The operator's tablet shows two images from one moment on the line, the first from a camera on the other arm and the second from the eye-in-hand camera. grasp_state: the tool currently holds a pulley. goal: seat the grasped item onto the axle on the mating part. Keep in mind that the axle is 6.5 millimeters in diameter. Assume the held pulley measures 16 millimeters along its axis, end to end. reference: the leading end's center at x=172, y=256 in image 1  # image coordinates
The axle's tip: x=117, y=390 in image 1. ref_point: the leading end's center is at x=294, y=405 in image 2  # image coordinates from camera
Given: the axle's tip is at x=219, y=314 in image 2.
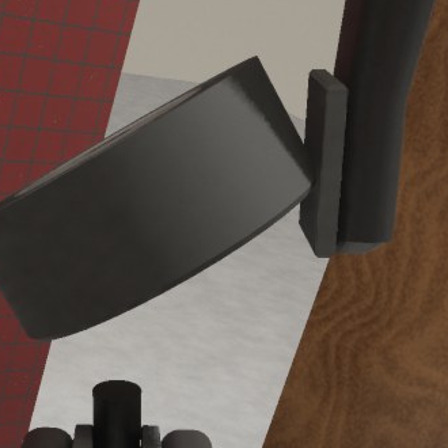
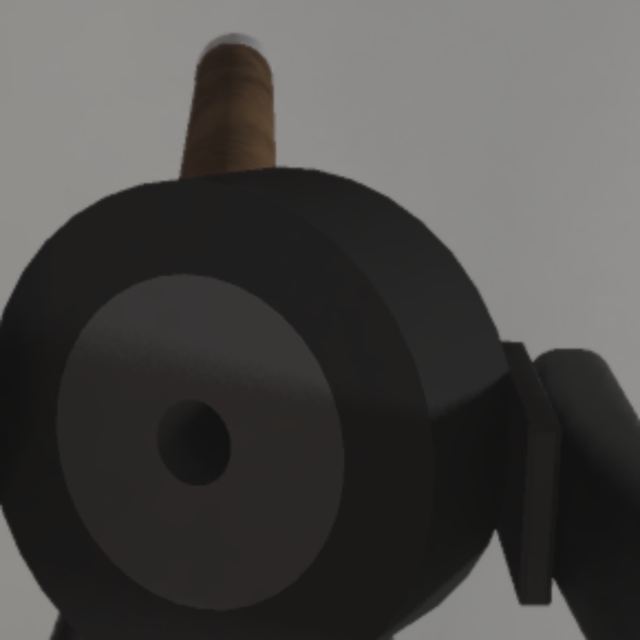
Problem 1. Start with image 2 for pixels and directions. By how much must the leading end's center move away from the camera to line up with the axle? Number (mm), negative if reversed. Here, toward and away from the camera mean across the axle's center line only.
-1.6
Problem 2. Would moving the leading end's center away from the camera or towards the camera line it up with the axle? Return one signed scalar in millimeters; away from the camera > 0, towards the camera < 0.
-1.6
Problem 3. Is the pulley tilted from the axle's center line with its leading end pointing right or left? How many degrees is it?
right, 30.2 deg
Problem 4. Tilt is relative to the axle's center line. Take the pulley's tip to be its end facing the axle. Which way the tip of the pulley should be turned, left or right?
It should be turned to the left.
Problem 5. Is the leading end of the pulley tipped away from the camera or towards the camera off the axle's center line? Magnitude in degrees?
away, 9.8 deg
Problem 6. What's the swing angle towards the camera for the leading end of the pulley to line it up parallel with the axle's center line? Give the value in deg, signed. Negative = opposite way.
9.8
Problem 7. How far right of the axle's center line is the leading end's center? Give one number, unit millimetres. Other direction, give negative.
6.8
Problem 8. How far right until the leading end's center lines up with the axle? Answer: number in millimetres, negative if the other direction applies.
-6.8
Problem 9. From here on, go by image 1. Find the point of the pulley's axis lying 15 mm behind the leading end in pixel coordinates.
x=112, y=151
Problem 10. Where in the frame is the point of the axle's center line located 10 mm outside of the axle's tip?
x=117, y=320
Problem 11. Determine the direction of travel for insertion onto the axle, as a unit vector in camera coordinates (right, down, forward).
[-0.01, 0.92, 0.39]
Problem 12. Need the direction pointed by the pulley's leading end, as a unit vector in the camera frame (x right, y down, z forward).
[0.50, 0.85, 0.20]
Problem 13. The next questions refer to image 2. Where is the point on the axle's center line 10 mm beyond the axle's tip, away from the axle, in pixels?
x=217, y=351
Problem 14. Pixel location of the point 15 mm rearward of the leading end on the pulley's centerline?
x=202, y=439
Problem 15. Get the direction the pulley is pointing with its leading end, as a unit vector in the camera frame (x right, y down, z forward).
[0.51, -0.09, 0.86]
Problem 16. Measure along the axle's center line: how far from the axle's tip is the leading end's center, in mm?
19.2 mm
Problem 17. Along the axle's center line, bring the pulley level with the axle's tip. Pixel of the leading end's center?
x=290, y=330
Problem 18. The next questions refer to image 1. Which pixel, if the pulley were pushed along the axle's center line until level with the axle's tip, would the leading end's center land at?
x=168, y=395
